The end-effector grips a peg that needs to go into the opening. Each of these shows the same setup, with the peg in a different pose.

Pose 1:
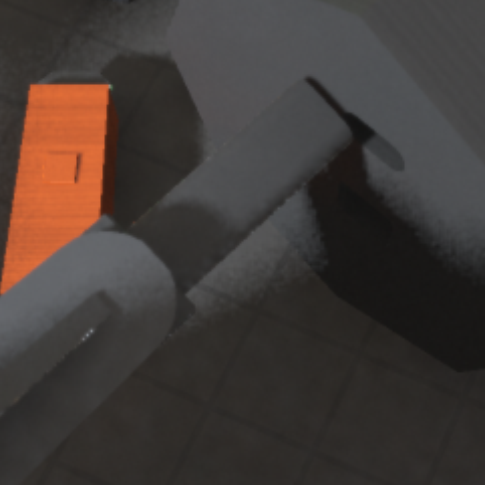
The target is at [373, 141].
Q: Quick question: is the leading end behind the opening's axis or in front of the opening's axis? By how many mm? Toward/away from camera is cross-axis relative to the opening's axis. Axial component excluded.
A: Behind, 2.0 mm

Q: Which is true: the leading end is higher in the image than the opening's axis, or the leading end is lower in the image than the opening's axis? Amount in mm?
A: Higher, 6.9 mm

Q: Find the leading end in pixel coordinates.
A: [323, 111]

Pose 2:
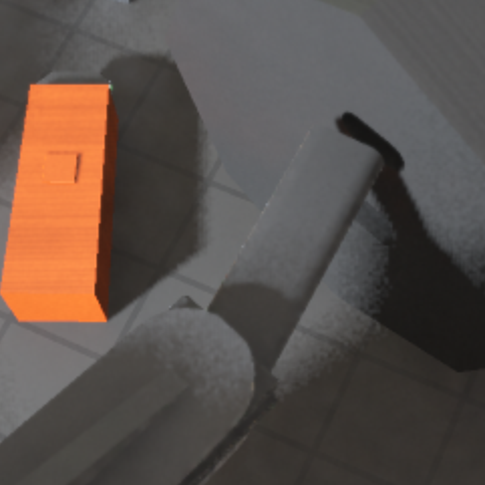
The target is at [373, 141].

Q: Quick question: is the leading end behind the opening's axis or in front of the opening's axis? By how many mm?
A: Behind, 0.8 mm

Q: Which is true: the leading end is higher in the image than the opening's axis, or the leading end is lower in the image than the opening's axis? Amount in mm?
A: Higher, 1.7 mm

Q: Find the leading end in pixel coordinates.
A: [347, 146]

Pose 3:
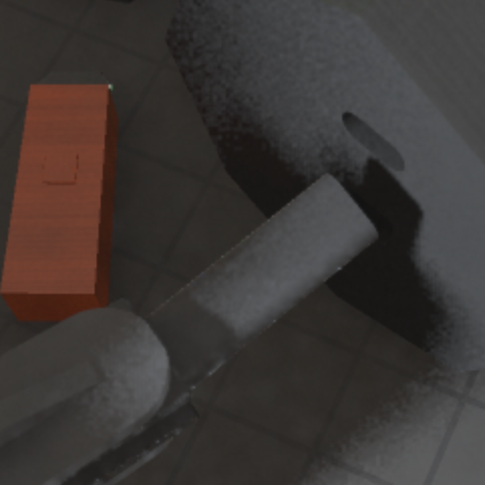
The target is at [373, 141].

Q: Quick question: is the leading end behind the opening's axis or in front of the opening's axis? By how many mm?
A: Behind, 1.1 mm

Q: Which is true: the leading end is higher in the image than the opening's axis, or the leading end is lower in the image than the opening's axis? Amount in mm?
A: Lower, 4.0 mm

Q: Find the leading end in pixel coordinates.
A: [351, 205]

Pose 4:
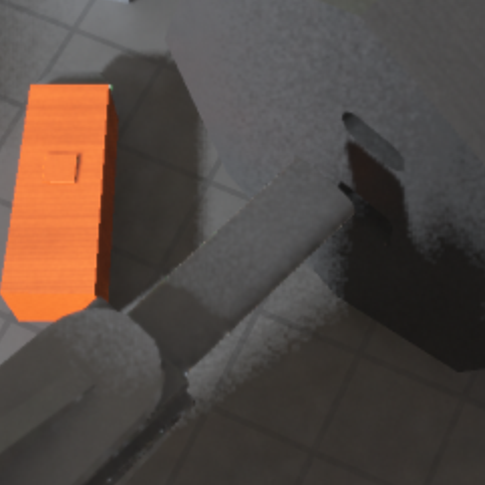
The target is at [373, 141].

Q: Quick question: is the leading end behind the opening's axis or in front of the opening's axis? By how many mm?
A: Behind, 1.4 mm

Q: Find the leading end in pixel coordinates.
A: [324, 186]

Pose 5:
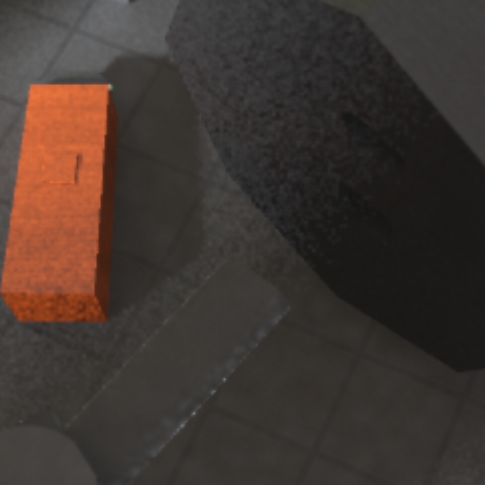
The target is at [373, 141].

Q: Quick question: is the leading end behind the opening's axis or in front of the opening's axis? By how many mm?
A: Behind, 2.2 mm

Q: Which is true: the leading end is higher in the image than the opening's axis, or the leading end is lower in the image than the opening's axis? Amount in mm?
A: Lower, 3.1 mm

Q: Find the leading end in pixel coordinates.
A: [258, 282]

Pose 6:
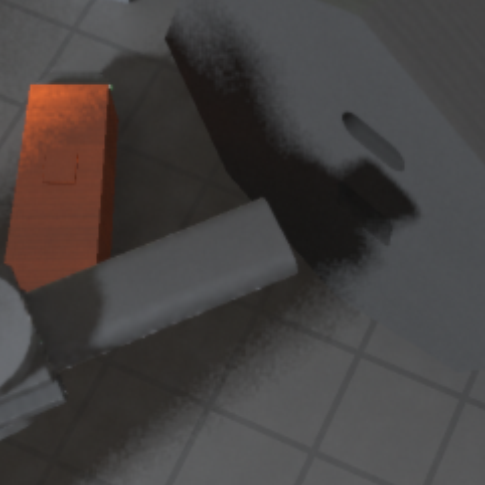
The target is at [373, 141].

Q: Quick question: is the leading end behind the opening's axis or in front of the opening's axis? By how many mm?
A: In front, 2.5 mm

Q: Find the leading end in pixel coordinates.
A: [279, 235]

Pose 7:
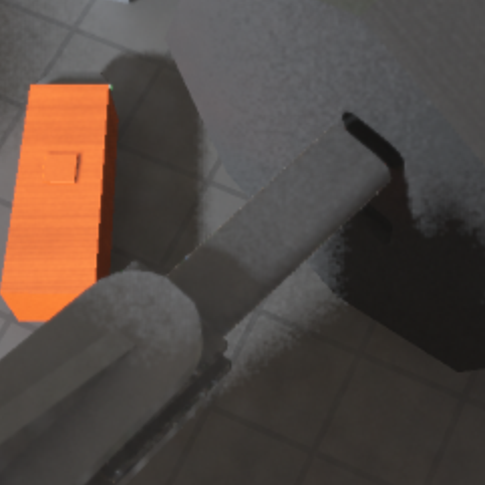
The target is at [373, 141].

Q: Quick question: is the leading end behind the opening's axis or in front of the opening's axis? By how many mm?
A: 0.0 mm

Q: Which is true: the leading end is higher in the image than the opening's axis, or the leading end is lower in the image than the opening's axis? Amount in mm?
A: 0.0 mm

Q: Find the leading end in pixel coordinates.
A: [360, 153]

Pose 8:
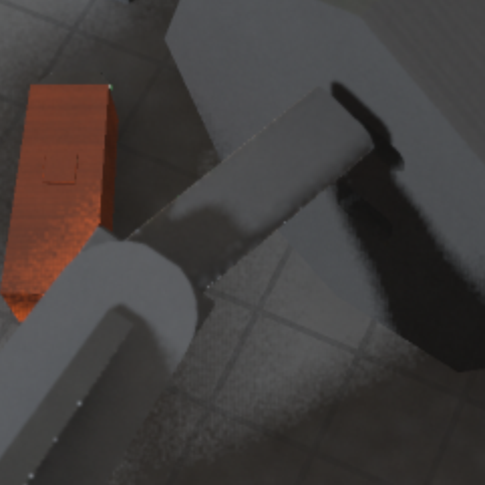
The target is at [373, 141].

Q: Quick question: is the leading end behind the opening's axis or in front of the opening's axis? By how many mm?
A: In front, 3.8 mm

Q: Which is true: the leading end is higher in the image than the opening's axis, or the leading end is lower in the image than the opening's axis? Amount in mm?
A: Higher, 4.5 mm

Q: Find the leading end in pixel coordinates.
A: [342, 119]
